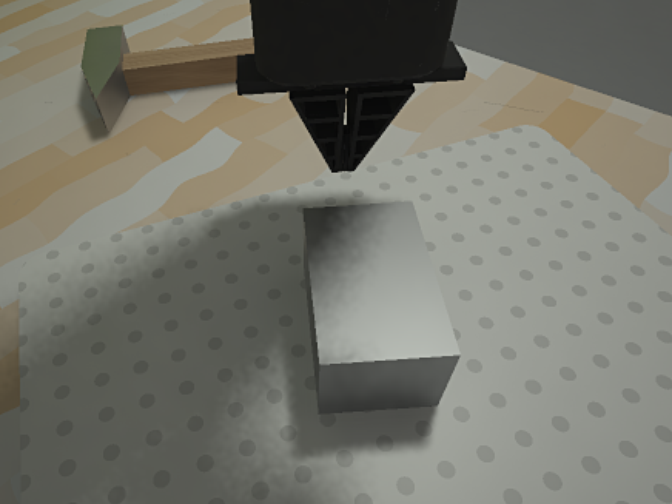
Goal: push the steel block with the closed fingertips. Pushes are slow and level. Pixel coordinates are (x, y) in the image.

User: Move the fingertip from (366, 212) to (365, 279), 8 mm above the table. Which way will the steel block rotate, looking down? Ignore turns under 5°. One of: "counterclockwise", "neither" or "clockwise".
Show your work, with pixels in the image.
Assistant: In the image, it goes mostly down.
The center of mass is at (367, 303). Projected to the push's height, it's at (365, 318).
The push's line passes through the center of mass.
Pushing down, through the center of mass, slides it with almost no turn.
Answer: neither
